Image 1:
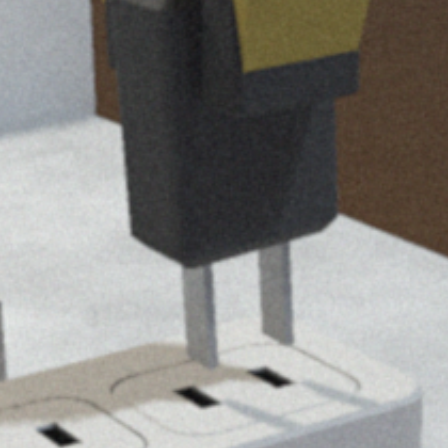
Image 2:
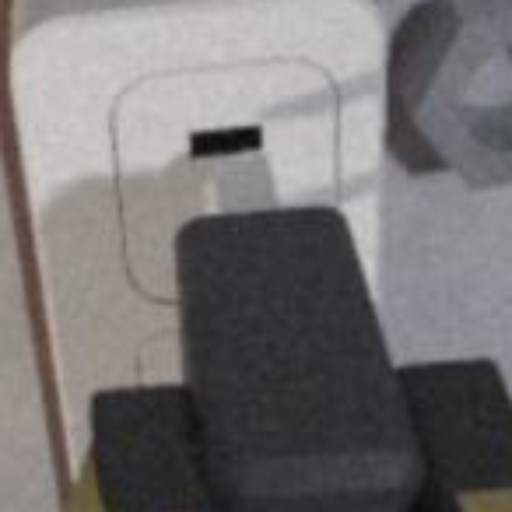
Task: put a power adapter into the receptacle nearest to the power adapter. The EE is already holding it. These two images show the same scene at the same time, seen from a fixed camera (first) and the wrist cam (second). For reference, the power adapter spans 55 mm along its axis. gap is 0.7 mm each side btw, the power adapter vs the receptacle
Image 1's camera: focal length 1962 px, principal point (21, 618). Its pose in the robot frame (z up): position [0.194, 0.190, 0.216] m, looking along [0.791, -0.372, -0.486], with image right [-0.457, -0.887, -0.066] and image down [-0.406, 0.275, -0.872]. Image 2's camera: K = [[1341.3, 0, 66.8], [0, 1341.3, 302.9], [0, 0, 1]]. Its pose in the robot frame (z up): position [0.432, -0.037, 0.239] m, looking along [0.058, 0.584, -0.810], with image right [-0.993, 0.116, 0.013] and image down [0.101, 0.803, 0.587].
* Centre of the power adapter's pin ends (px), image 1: (240, 352)
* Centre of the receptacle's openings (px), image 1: (234, 387)
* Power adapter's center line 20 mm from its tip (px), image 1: (233, 219)
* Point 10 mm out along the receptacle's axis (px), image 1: (233, 322)
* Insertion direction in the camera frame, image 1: [0.07, 0.87, 0.49]
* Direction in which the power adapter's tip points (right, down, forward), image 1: [0.11, 0.86, 0.50]
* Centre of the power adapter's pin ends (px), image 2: (239, 207)
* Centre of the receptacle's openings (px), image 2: (228, 188)
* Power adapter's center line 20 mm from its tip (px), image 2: (262, 319)
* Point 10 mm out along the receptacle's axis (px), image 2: (238, 235)
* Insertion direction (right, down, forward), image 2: [-0.01, -0.59, 0.81]
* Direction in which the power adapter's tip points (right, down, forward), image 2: [-0.02, -0.63, 0.78]
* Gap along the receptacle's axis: 5.5 mm
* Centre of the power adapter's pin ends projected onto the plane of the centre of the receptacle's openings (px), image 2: (233, 182)
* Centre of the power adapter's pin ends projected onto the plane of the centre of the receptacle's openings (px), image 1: (241, 387)

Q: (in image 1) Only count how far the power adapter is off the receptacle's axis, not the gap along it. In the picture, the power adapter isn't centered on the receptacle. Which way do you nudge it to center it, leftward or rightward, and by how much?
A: Leftward, 1.0 mm

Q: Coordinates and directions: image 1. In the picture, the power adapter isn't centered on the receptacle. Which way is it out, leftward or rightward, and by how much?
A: Rightward, 1.0 mm

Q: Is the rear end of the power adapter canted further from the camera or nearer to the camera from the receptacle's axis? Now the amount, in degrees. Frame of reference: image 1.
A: 2° nearer

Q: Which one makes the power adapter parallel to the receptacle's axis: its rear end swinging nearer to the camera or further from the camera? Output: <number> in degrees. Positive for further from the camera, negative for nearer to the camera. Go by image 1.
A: +2

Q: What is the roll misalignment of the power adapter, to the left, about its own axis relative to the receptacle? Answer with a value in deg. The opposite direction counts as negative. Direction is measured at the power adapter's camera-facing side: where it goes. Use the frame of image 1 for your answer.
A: +1

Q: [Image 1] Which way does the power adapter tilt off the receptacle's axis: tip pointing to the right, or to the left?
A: Right

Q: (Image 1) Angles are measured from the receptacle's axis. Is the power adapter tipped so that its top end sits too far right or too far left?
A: left
